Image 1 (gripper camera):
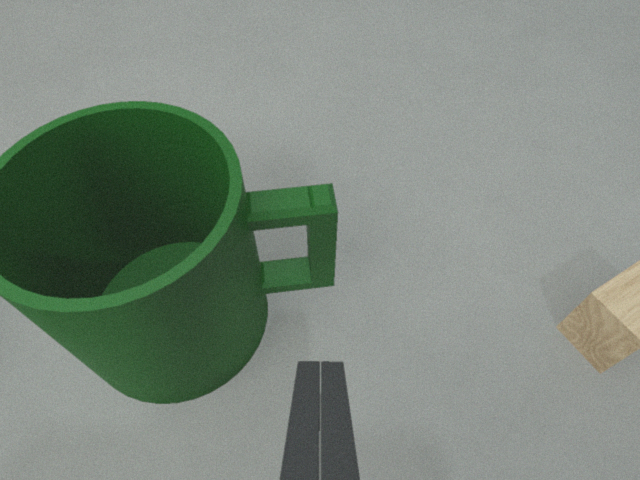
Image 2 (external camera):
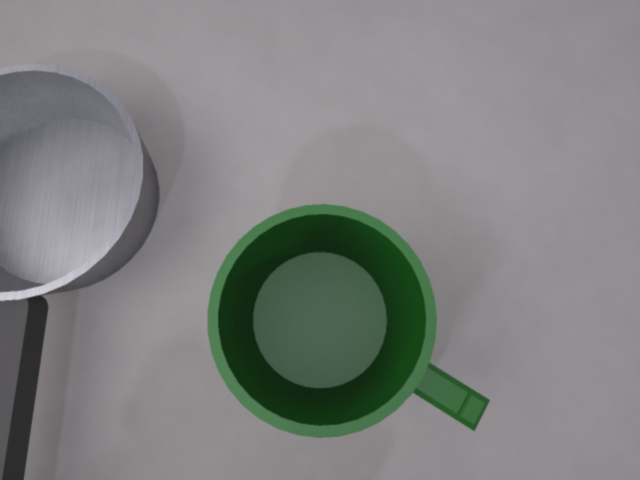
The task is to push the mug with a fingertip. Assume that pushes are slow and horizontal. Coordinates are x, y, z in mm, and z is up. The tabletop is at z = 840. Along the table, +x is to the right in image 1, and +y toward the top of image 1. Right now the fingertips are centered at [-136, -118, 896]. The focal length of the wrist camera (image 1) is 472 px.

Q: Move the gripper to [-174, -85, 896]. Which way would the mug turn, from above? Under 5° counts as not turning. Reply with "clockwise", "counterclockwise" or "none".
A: none
